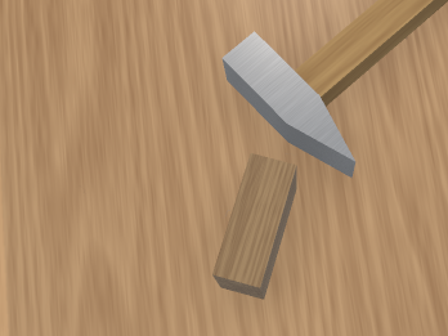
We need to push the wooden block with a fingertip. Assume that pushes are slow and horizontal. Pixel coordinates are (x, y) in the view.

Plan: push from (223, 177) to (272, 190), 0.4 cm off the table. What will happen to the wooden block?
It slides, and turns clockwise by about 40° (seen from above).
